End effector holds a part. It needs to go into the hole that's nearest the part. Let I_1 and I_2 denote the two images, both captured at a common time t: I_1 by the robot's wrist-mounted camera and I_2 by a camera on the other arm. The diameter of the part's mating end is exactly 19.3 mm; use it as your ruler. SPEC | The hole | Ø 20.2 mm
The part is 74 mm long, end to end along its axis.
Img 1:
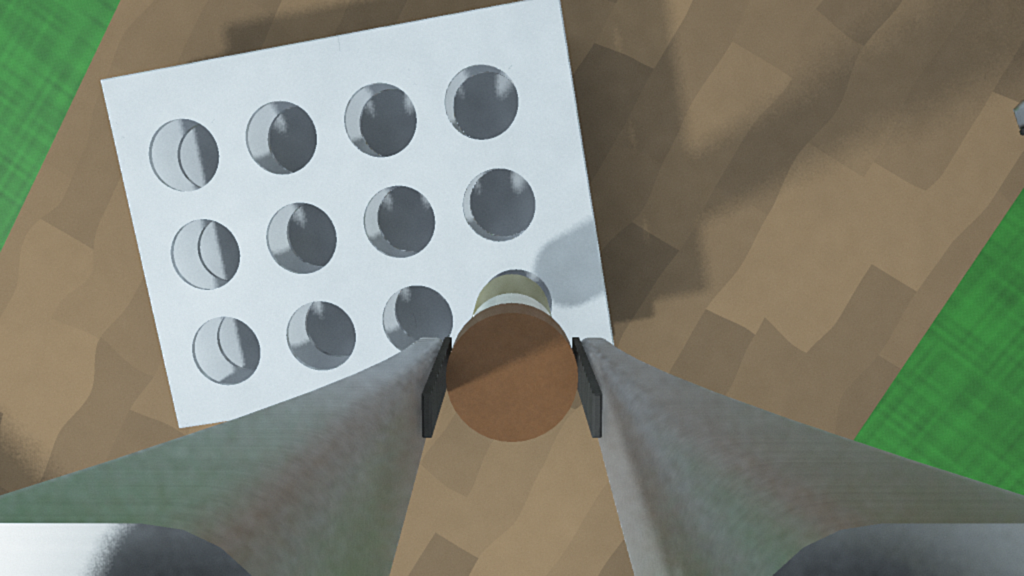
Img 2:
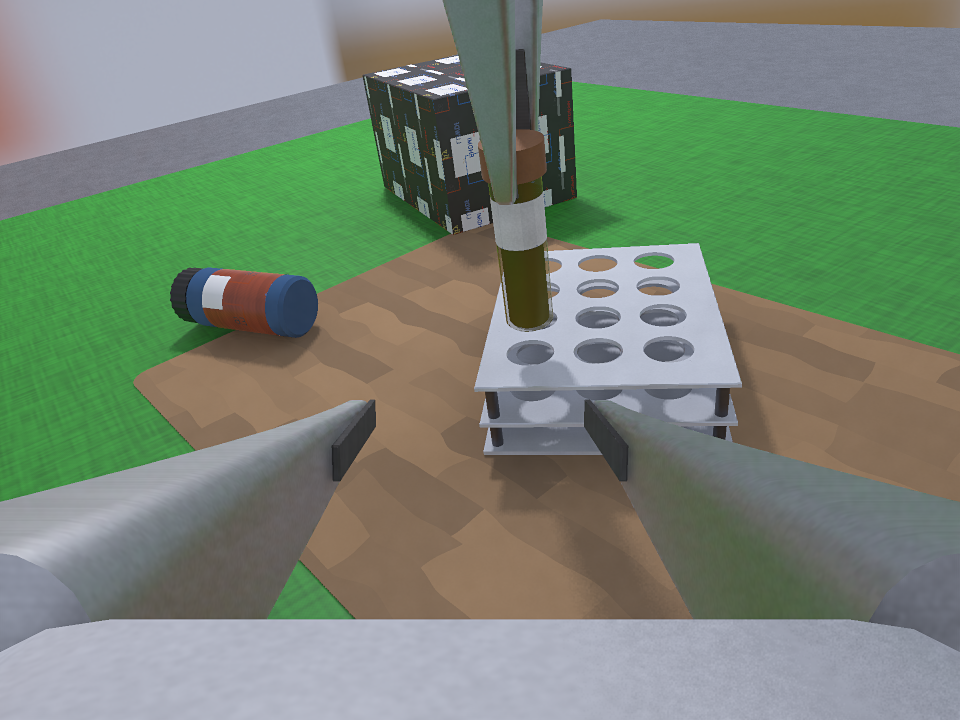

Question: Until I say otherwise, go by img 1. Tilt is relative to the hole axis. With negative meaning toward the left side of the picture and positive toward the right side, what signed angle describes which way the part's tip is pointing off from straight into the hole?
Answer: -3°
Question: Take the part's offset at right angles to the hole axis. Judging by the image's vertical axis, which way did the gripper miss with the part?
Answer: Up
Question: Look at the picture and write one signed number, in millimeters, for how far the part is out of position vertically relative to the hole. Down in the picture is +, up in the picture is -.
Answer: -1 mm
